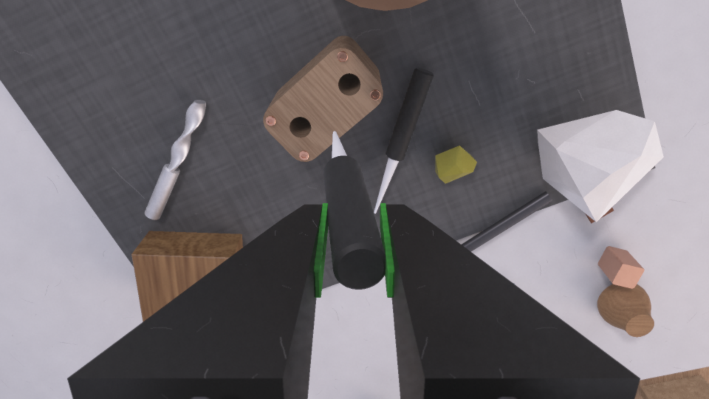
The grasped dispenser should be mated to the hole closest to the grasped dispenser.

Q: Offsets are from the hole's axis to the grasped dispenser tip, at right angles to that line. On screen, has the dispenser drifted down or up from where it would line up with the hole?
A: Down
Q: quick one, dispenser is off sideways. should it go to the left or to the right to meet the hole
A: to the right
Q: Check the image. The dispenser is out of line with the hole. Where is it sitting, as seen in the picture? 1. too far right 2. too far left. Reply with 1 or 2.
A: 2
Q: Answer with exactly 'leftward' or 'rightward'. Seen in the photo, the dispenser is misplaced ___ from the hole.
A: leftward
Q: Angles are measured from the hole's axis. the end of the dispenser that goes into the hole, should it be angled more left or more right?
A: right
